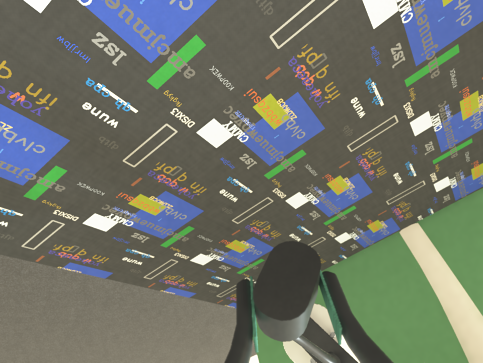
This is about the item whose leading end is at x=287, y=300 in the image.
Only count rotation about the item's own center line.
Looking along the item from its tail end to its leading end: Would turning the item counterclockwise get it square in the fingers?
yes
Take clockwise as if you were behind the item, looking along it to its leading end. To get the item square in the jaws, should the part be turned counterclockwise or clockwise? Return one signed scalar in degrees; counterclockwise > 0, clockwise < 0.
28.6
